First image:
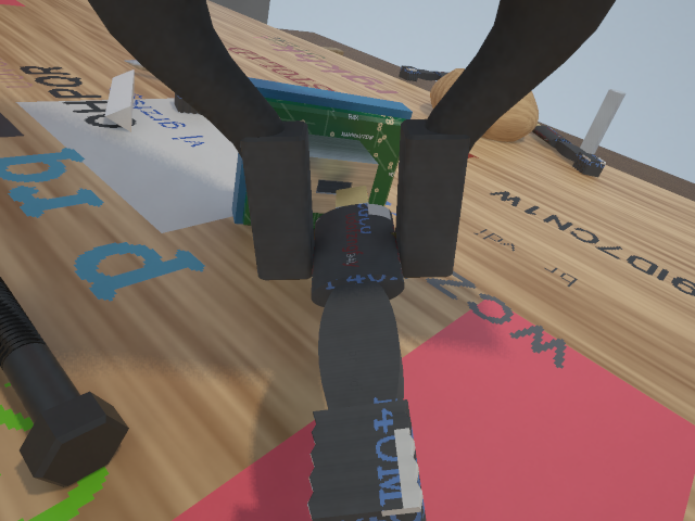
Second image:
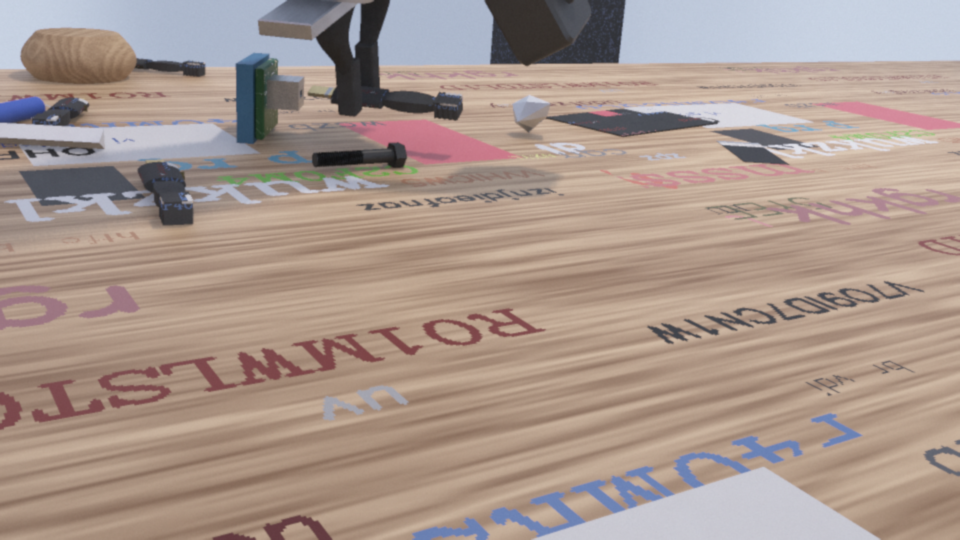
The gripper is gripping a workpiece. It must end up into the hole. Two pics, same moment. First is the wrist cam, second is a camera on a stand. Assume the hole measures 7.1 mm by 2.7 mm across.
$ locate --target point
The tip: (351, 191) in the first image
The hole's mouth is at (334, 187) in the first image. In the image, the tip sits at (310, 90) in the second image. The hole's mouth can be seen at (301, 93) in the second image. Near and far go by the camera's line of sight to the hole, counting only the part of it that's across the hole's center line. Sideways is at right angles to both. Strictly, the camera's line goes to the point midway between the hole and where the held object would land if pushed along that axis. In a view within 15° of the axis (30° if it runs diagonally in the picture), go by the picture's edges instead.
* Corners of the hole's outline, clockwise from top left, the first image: (319, 180), (351, 183), (348, 194), (317, 192)
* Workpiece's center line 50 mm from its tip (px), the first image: (362, 369)
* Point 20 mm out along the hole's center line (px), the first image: (363, 238)
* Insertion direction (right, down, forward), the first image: [-0.29, -0.56, 0.77]
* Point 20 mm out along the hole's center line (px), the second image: (346, 96)
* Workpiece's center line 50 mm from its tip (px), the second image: (417, 102)
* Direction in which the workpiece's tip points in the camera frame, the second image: [-0.97, -0.14, 0.22]
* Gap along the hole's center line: 3.5 mm
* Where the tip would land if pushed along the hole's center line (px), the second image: (302, 90)
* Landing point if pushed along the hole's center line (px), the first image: (346, 184)
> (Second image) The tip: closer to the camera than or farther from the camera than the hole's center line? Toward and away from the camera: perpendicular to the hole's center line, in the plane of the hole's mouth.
Farther
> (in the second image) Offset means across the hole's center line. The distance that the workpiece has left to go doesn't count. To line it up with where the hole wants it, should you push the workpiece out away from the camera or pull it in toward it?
Pull in
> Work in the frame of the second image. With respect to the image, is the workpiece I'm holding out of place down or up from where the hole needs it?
up
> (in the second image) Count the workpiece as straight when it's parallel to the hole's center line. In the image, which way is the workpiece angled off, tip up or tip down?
Tip up
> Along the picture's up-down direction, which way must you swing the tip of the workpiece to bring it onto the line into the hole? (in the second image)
Downward
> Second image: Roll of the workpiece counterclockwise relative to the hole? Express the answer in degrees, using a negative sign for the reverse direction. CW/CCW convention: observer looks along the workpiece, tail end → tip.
22
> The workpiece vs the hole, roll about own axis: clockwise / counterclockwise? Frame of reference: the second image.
Counterclockwise
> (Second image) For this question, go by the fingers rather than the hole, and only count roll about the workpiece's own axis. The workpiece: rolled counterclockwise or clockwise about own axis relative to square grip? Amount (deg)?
Counterclockwise, 9 degrees
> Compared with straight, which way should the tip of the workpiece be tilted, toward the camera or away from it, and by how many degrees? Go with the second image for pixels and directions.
Toward the camera, 16°
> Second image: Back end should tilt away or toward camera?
away
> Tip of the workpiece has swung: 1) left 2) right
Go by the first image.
2
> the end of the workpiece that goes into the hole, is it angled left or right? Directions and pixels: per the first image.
right
